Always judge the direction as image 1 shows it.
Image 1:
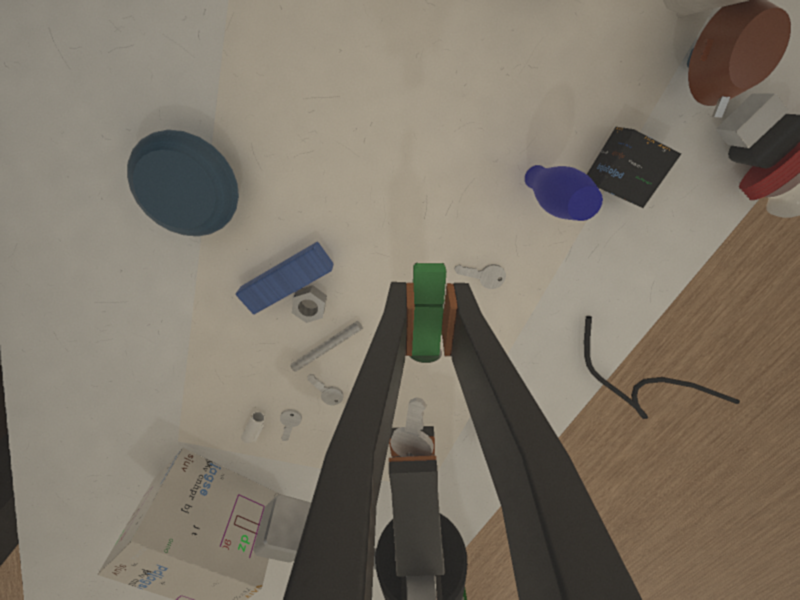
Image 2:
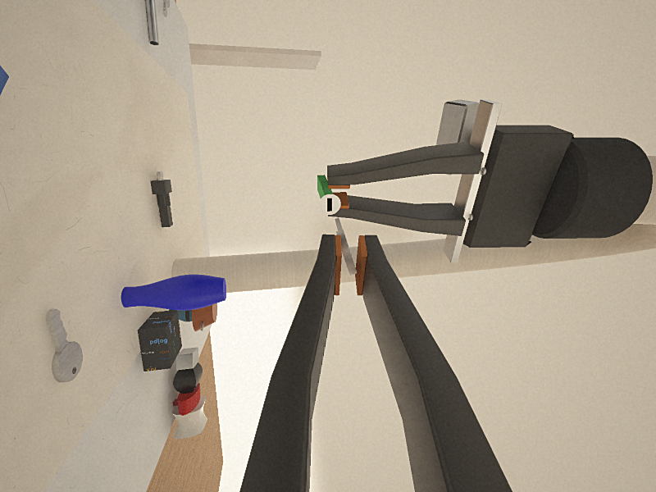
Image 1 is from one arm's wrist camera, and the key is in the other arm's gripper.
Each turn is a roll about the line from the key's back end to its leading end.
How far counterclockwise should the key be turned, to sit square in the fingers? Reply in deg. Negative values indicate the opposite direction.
19
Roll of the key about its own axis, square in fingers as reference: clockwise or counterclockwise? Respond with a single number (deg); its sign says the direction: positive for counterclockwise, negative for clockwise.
-19
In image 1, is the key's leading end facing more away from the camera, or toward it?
Toward
